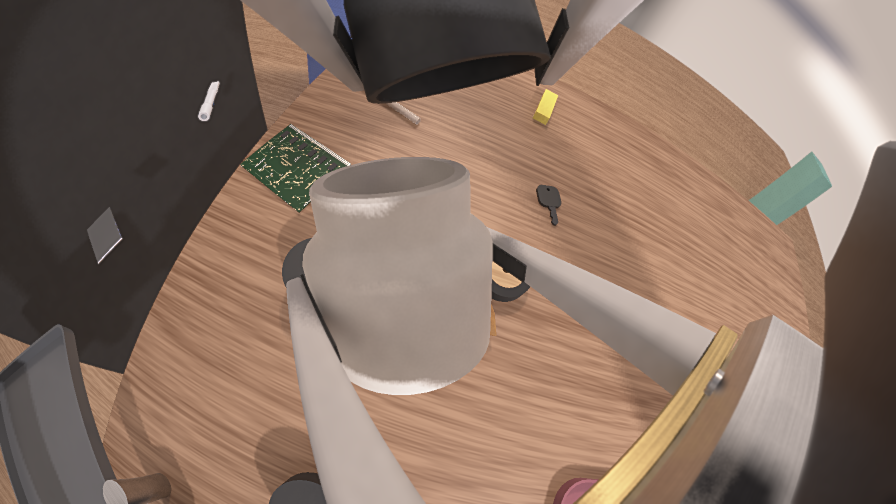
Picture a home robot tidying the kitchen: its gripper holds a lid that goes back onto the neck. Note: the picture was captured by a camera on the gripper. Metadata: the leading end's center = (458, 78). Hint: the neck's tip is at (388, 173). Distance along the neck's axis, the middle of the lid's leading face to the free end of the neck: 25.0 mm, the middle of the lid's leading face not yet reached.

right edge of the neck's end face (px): (465, 168)
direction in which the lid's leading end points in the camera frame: [0.24, 0.91, 0.35]
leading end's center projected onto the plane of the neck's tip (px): (461, 164)
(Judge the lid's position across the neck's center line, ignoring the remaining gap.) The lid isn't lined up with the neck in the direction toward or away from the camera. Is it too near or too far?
Too far
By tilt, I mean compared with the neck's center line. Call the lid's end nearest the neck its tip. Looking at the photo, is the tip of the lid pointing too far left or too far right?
It's pointing too far right.
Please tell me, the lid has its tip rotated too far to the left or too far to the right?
Too far to the right.
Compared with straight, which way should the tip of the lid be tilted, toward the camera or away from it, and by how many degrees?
Away from the camera, 9°
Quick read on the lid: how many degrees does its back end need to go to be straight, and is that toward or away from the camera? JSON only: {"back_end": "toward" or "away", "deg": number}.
{"back_end": "toward", "deg": 9}
